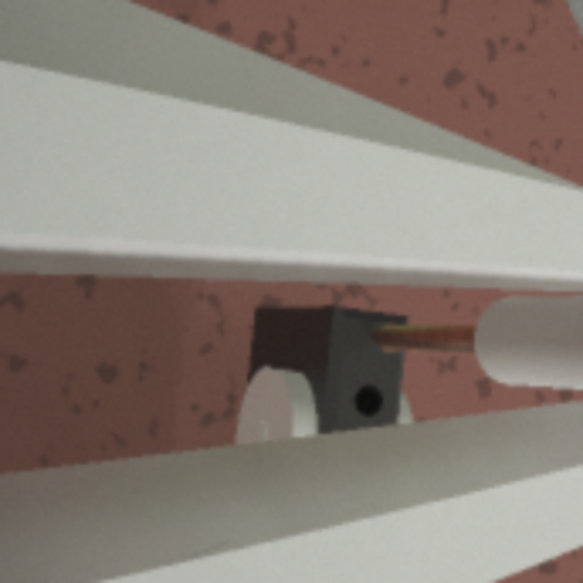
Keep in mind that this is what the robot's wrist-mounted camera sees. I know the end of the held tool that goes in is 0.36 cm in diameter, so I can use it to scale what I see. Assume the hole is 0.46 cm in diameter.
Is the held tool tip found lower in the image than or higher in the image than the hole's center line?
higher

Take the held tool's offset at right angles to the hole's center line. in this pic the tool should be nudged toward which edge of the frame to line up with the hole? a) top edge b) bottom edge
b

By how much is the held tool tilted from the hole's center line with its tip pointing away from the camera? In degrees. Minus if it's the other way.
0.0

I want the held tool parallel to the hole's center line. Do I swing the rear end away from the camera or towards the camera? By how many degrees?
0.0 deg

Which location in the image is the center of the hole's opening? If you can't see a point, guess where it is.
(368,400)

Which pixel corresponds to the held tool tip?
(370,337)

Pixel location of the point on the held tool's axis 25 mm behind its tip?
(458,339)

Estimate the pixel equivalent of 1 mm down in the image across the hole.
7.0

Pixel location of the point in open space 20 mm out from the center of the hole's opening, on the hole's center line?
(437,408)

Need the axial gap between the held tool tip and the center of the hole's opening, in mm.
0.1

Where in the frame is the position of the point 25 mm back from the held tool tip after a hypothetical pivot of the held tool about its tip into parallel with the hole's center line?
(458,339)

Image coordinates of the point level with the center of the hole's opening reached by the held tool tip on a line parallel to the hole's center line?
(370,337)
